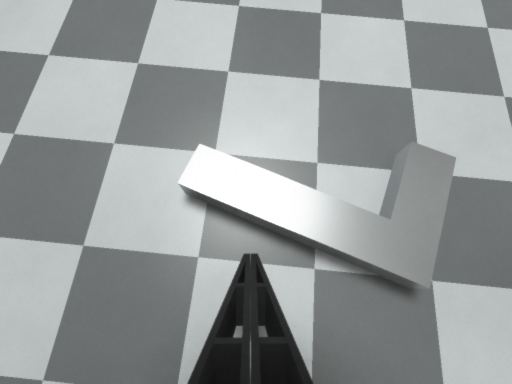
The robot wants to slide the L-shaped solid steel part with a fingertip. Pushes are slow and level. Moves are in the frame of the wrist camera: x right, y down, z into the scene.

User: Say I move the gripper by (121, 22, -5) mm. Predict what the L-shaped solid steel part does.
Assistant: It slides along with almost no turn.

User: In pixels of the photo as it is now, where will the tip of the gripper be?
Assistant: (511, 317)
